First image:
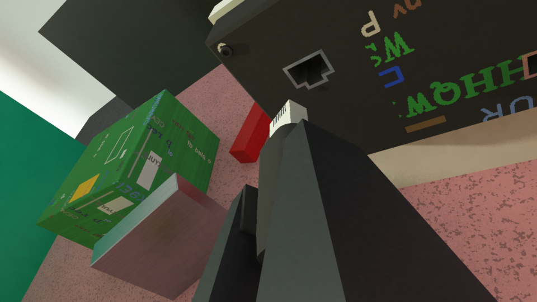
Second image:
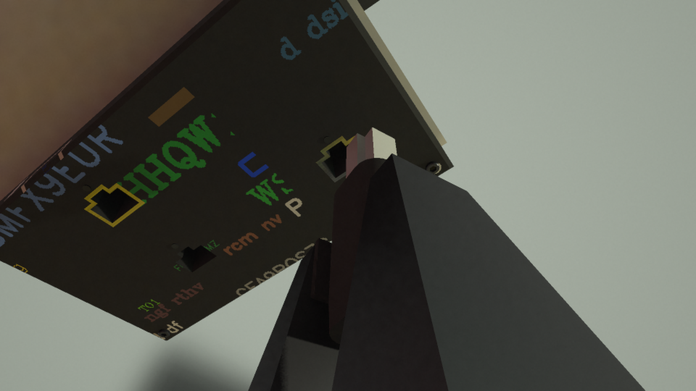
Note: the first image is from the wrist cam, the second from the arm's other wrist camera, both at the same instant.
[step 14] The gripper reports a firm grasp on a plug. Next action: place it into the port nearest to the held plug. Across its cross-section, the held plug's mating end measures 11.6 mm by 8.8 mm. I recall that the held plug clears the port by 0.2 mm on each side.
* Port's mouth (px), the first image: (308, 70)
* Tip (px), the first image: (287, 116)
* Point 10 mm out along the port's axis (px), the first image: (306, 89)
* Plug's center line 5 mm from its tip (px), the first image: (288, 125)
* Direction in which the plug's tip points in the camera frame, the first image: [0.01, -0.69, 0.73]
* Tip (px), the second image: (370, 149)
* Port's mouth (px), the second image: (345, 159)
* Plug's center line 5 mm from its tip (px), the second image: (371, 161)
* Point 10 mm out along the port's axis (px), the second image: (349, 179)
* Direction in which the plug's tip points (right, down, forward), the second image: [0.01, -0.69, 0.73]
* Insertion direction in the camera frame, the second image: [-0.12, -0.60, 0.79]
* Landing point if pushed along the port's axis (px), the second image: (363, 127)
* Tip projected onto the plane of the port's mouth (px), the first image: (291, 93)
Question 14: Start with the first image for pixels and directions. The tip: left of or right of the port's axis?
Left
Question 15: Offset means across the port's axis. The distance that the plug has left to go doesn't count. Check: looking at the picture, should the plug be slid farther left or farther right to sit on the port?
Farther right
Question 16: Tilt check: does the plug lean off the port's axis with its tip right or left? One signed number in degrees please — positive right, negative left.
-7
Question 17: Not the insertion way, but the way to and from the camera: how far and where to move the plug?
10.1 mm closer to the camera
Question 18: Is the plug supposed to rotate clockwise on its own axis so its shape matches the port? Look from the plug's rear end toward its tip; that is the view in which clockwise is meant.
Yes
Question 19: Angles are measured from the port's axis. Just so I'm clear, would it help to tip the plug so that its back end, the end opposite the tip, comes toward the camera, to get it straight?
No
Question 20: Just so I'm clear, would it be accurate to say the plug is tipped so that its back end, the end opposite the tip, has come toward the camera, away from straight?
Yes
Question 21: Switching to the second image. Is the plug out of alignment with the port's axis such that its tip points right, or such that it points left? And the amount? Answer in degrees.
Right, 9°
